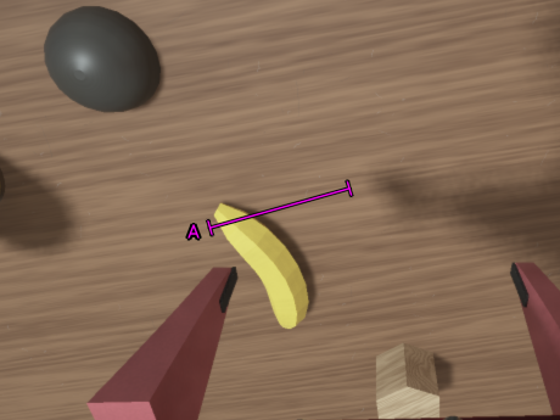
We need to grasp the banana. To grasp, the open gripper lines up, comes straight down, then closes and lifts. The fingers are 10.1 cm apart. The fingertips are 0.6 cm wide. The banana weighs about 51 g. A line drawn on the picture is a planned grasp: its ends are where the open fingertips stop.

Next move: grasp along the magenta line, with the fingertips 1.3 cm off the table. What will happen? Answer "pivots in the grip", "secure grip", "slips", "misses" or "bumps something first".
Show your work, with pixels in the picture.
Open fingertips: (209, 227) and (349, 188)
Way in: clear.
The fingers overlap it by 0.8 cm from their tips.
They meet a corner or a slope.
That's too steep for friction to hold.
Answer: slips
